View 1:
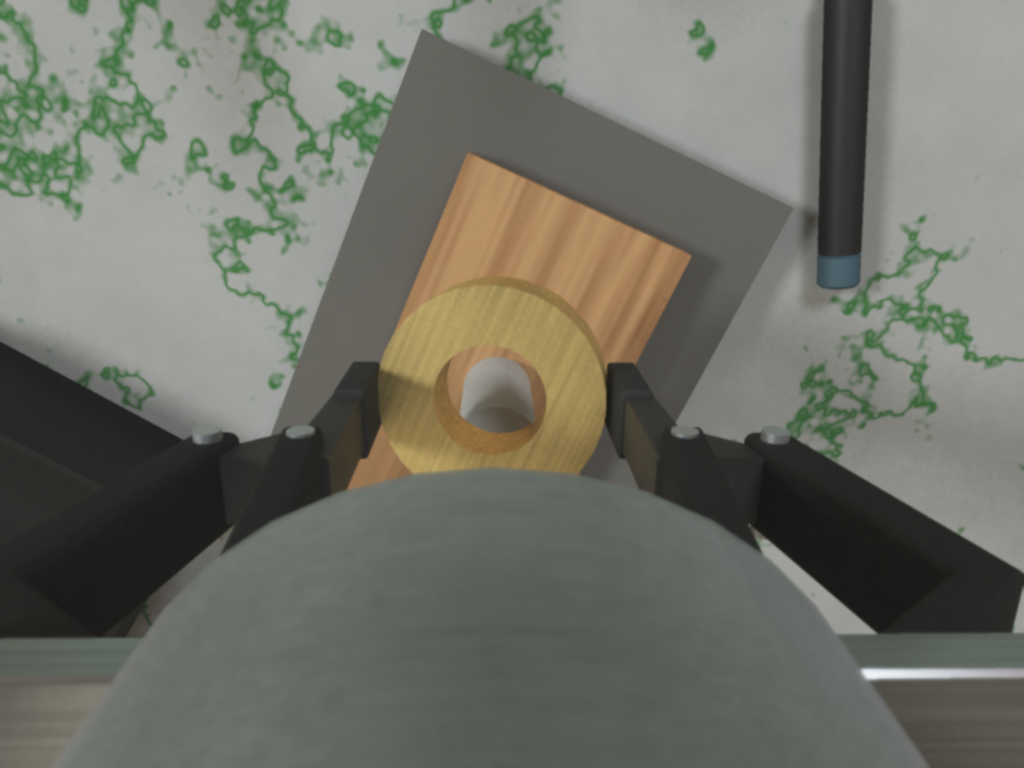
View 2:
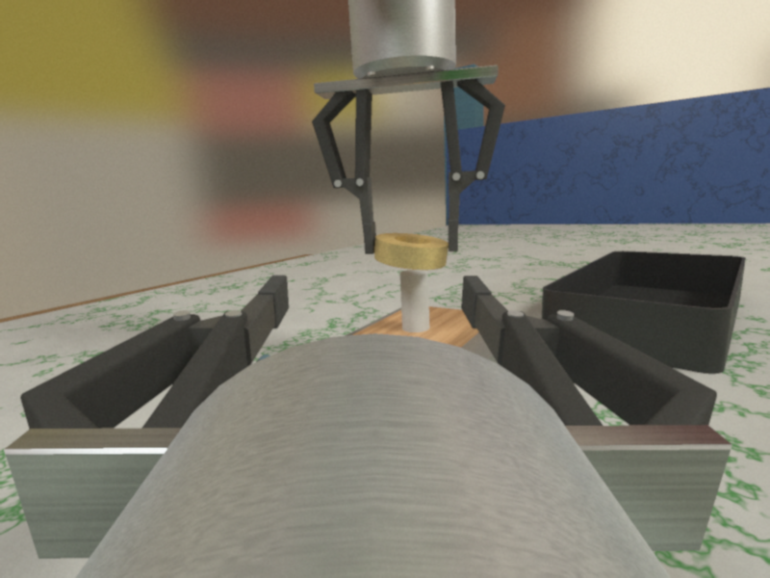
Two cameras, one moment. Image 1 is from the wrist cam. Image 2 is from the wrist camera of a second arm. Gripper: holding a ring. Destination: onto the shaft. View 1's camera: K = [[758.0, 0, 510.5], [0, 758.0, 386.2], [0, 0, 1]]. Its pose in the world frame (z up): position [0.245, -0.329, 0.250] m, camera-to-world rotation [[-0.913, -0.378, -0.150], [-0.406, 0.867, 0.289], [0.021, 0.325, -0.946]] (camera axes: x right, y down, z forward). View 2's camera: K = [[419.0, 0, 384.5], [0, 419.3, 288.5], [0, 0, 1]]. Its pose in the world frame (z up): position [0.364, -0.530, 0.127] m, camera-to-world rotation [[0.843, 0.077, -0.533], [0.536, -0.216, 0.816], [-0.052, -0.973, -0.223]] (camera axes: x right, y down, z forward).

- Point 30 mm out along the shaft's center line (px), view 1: [497, 498]
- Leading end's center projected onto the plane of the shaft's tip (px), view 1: [498, 367]
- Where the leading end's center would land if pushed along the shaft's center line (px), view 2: [410, 277]
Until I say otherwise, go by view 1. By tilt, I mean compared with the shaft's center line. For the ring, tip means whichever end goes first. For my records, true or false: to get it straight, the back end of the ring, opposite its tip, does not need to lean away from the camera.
False
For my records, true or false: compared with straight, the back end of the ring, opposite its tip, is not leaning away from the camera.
True
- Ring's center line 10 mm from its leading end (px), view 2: [411, 246]
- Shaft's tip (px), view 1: [497, 444]
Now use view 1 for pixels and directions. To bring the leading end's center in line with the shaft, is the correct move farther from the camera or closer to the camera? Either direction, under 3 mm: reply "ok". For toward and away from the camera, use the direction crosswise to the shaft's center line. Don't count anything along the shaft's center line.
Farther
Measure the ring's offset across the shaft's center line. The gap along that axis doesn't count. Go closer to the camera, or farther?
Farther.
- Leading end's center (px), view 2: [410, 260]
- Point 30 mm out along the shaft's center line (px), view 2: [412, 232]
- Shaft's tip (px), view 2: [413, 272]
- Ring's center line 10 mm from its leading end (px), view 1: [492, 395]
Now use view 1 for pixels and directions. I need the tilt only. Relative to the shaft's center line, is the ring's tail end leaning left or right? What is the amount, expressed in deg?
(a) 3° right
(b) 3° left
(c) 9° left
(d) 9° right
c
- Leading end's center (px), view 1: [499, 383]
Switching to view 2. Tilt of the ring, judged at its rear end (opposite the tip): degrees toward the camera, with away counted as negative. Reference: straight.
4°
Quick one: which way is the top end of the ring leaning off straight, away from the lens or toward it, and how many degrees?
Toward the lens, 4°
